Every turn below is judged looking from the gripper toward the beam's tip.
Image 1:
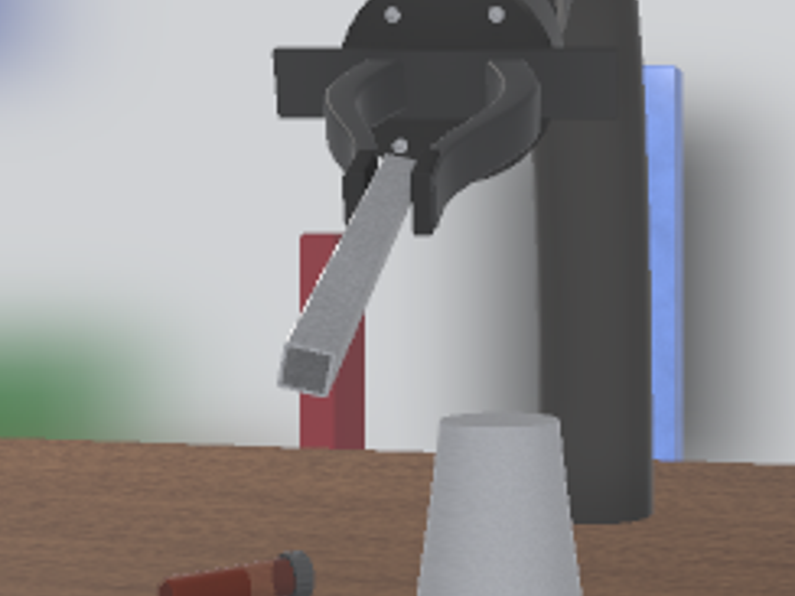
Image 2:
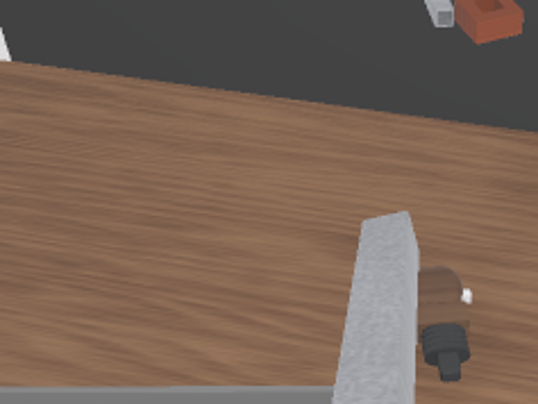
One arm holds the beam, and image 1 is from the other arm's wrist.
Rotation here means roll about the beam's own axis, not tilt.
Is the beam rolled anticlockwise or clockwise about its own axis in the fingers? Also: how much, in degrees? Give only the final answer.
anticlockwise, 14 degrees
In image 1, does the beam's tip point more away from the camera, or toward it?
toward
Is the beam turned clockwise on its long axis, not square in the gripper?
no
